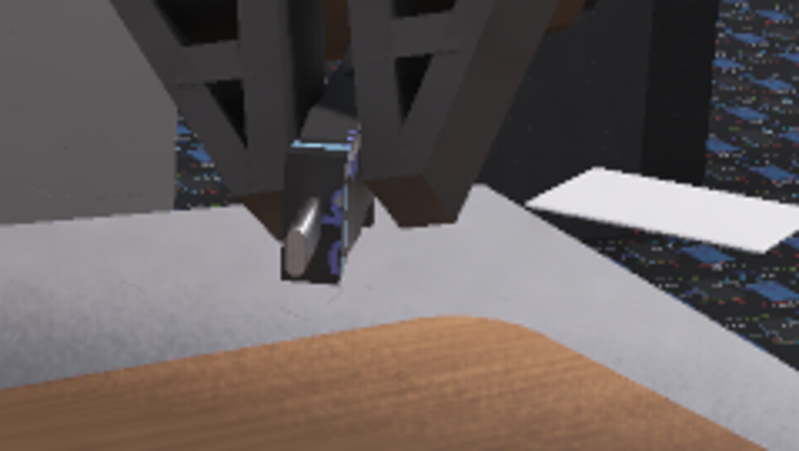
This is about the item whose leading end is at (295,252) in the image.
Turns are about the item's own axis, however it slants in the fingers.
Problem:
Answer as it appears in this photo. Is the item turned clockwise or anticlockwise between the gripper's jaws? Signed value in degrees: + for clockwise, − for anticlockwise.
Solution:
12
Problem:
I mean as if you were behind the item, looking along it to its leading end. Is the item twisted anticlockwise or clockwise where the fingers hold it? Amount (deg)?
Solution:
Anticlockwise, 12°
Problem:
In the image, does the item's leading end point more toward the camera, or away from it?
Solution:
Toward
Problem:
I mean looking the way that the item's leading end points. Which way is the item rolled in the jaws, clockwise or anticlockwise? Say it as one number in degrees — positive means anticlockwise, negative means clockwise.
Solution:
12
